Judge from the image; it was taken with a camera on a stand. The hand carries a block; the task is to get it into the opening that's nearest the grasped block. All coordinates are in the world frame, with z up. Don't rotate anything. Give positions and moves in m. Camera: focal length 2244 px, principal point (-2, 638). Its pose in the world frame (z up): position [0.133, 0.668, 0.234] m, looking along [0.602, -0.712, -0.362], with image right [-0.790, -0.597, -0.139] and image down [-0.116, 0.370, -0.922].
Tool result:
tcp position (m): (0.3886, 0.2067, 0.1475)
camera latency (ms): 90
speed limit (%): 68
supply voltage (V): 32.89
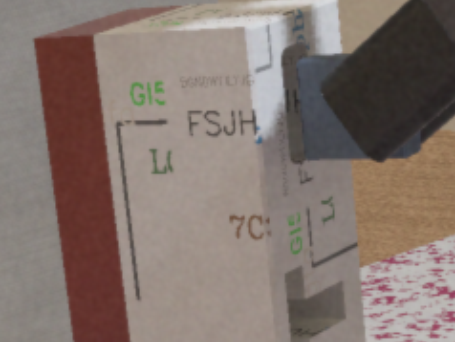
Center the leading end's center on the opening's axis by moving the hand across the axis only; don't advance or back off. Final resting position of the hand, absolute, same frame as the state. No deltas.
(0.3886, 0.2069, 0.1486)
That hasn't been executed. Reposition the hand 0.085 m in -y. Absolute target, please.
(0.3886, 0.1217, 0.1475)
